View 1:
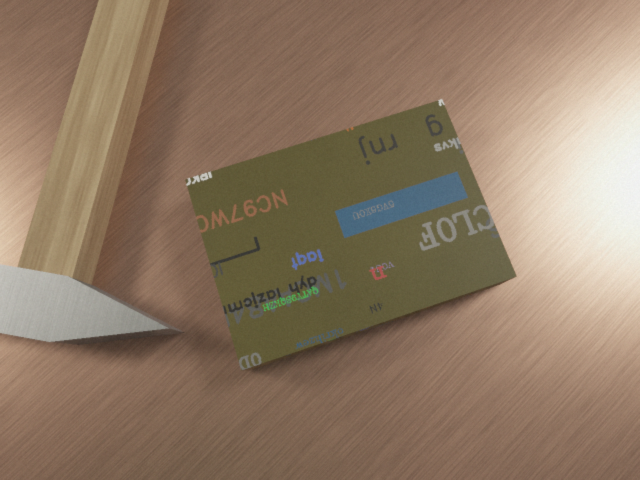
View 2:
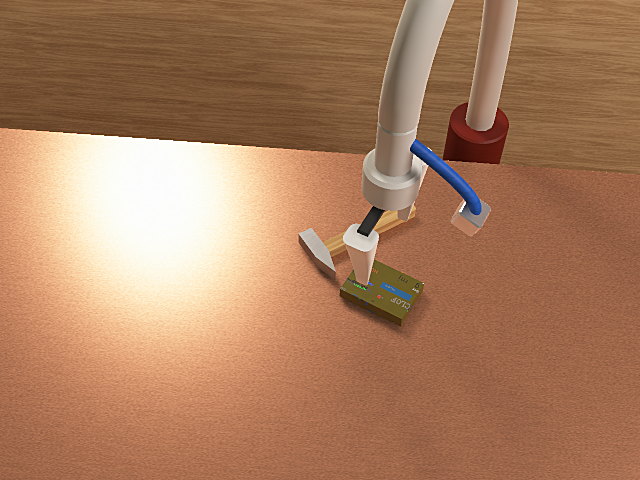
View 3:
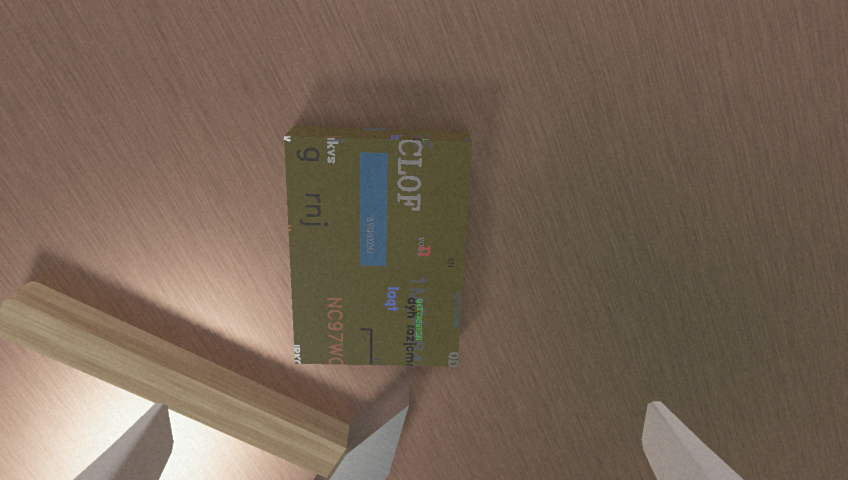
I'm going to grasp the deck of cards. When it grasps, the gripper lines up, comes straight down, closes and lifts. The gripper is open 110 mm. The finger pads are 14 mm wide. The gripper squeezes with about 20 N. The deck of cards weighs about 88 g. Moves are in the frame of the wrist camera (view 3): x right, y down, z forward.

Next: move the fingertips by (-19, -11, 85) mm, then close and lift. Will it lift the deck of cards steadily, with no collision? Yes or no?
No

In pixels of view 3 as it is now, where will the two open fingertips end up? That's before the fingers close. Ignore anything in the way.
(215, 326) and (512, 326)

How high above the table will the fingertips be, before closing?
29 mm

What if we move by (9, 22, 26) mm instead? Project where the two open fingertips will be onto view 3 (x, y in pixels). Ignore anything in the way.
(245, 475) and (644, 473)

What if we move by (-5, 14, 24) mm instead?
(190, 450) and (596, 448)
